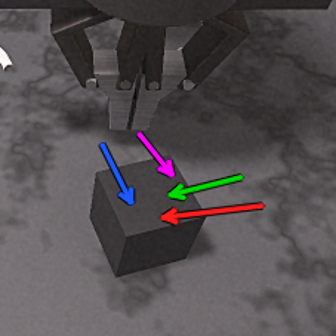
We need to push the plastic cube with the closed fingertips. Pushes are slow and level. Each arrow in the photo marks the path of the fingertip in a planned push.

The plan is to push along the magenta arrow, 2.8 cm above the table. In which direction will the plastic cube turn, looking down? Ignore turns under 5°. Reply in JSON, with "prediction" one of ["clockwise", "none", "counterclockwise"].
{"prediction": "clockwise"}
